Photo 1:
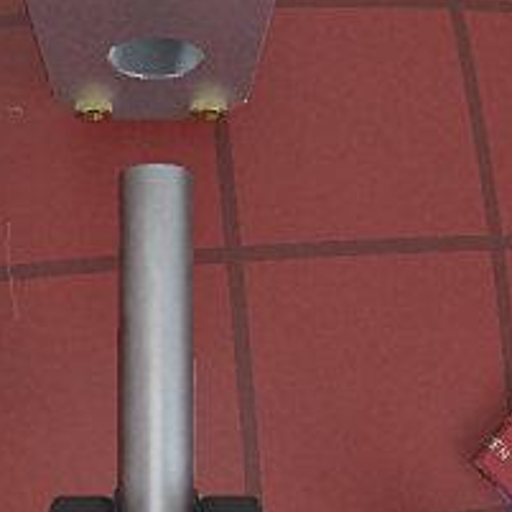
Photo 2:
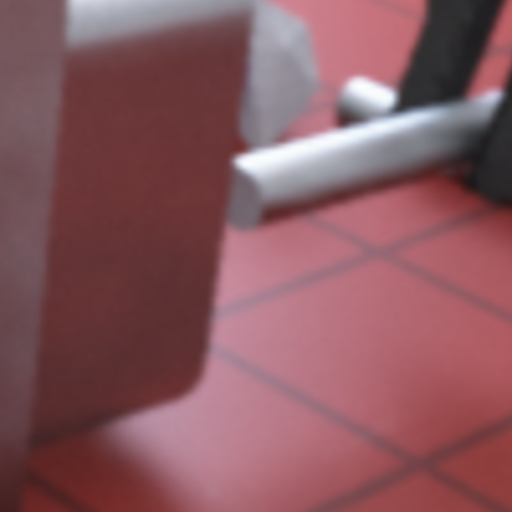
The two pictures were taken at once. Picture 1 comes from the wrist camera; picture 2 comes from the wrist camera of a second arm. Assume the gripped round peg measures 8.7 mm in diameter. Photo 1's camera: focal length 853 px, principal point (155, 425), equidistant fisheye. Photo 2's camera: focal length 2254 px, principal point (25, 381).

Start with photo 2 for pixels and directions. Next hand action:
It's lined up and straight, so push it straight in.
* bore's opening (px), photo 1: (155, 59)
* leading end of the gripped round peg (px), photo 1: (155, 175)
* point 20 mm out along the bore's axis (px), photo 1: (155, 214)
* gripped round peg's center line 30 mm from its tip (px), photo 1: (155, 433)
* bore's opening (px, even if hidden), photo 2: (143, 222)
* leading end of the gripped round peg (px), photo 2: (238, 197)
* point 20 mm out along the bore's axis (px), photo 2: (266, 189)
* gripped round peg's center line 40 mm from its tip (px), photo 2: (460, 136)
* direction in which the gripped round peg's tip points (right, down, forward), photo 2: [-0.79, 0.25, -0.56]
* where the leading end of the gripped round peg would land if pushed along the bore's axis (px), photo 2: (143, 222)
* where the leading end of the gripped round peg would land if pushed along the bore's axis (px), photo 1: (155, 59)
